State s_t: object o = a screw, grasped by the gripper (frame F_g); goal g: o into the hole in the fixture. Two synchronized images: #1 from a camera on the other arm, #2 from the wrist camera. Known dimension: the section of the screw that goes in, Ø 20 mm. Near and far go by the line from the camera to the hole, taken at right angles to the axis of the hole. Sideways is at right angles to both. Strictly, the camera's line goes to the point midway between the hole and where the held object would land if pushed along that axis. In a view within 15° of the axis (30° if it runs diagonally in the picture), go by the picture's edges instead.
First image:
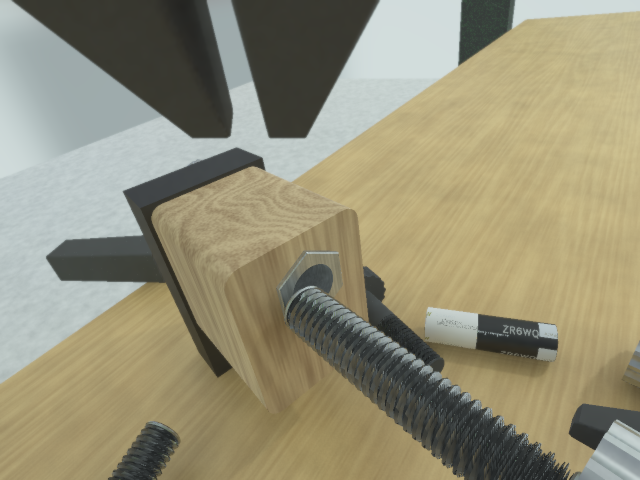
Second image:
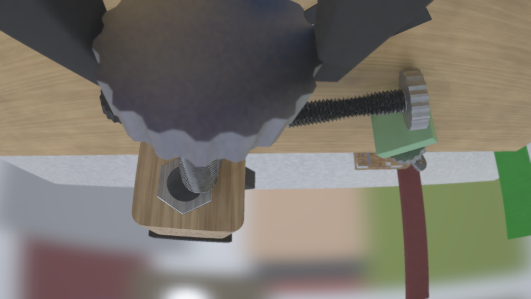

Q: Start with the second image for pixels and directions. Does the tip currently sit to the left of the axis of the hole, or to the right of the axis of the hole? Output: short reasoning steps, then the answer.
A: Tip at [199, 176], hole at [185, 183]
Gap along the axis ≈ 1.9 mm
Pushed straight in, it lands at [199, 177]
Its miss has a component of 13.9 px right
Scale that way ≈ 1.8 px/mm
Offset = 13.9 / 1.8 = 7.7 mm
Answer: Right

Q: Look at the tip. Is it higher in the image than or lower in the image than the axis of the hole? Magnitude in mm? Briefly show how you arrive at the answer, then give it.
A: Tip at [199, 176], hole at [185, 183]
Gap along the axis ≈ 1.9 mm
Pushed straight in, it lands at [199, 177]
Its miss has a component of 7.0 px toward the top of the picture
Scale that way ≈ 1.77 px/mm
Offset = 7.0 / 1.77 = 4.0 mm
Answer: 4.0 mm higher
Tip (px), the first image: [303, 306]
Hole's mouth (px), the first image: [313, 287]
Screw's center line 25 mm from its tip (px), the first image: [346, 341]
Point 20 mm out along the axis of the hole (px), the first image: [347, 311]
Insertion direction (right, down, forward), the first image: [-0.63, -0.35, 0.69]
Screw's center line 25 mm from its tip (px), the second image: [199, 162]
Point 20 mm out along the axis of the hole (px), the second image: [183, 173]
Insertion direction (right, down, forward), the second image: [-0.23, 0.33, 0.92]
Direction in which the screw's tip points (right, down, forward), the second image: [-0.22, 0.33, 0.92]
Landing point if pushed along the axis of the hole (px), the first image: [300, 304]
